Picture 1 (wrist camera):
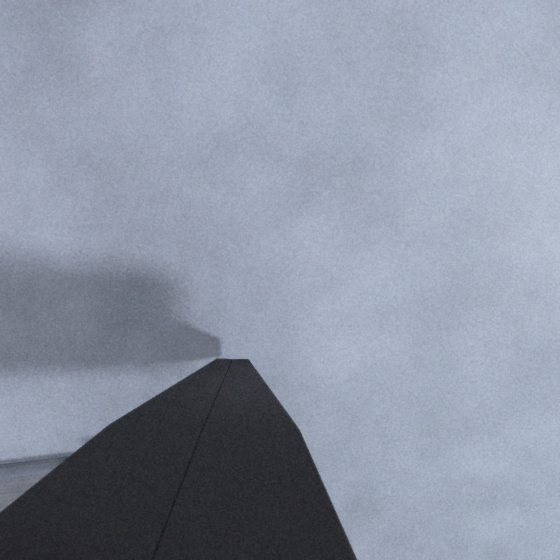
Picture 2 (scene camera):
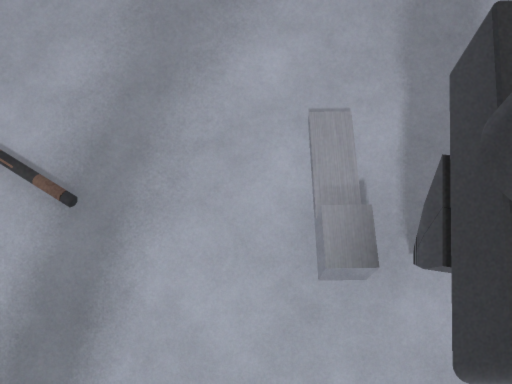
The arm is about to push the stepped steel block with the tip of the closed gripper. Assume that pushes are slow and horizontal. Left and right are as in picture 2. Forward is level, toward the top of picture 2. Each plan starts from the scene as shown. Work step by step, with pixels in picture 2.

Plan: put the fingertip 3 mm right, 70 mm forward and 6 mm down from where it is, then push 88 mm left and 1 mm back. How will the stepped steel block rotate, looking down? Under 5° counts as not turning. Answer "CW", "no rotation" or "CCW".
Center of mass: (340, 213)
Path: (405, 164) to (282, 165)
Looking along the push, its line passes 40 mm right of the center of mass.
Pushing on the right turns it counterclockwise.
Answer: CCW

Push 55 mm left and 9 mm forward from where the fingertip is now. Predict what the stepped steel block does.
Center of mass: (340, 213)
Path: (417, 257) to (330, 245)
Looking along the push, its line passes 22 mm left of the center of mass.
Pushing on the left turns it clockwise.
Answer: It slides, and turns clockwise by about 25° (seen from above).

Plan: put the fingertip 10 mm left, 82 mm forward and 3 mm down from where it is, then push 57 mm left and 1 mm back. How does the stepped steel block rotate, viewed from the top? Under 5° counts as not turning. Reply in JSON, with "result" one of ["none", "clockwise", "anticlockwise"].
Center of mass: (340, 213)
Path: (386, 148) to (308, 149)
Looking along the push, its line passes 52 mm right of the center of mass.
Pushing on the right turns it counterclockwise.
Answer: {"result": "anticlockwise"}

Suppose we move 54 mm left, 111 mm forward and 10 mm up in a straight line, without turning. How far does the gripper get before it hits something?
Path of the gripper's tip: (417, 257) to (326, 104)
Height above the table: 10 mm to 20 mm
Nothing is in the way.
Answer: All the way

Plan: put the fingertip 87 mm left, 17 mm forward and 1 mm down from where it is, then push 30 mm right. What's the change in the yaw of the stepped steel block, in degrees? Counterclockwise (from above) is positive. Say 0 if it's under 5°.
Center of mass: (340, 213)
Path: (282, 234) to (327, 233)
Looking along the push, its line passes 12 mm right of the center of mass.
Pushing on the right turns it counterclockwise.
Answer: 7

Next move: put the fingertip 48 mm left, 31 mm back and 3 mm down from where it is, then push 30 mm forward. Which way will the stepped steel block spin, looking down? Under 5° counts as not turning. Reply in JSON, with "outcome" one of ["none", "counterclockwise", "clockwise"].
Center of mass: (340, 213)
Path: (345, 307) to (341, 261)
Looking along the push, its line passes 1 mm left of the center of mass.
That leaves almost no lever to turn it.
Answer: {"outcome": "none"}
